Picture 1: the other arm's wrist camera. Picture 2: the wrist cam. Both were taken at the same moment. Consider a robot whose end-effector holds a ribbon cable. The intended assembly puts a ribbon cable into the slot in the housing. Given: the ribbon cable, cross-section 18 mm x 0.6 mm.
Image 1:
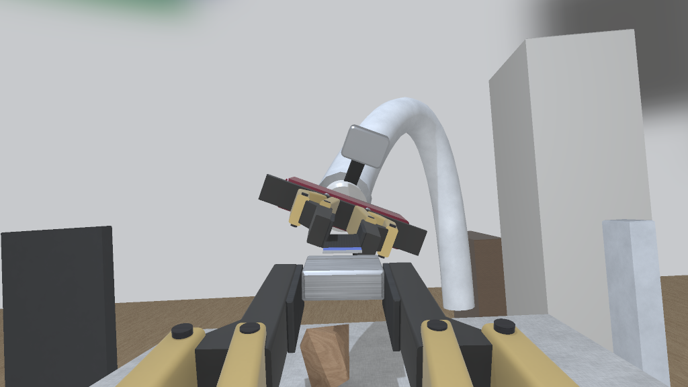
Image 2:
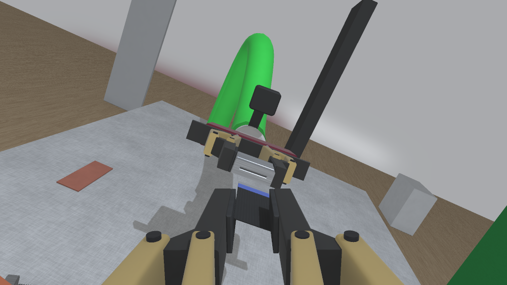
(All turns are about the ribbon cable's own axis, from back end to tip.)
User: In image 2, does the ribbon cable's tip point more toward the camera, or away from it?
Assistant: Away

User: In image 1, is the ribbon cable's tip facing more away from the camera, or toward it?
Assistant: Toward

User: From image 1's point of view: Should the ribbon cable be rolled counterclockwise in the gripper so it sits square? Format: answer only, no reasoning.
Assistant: No

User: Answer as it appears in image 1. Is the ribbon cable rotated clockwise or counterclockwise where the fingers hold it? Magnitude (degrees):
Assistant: 20° counterclockwise
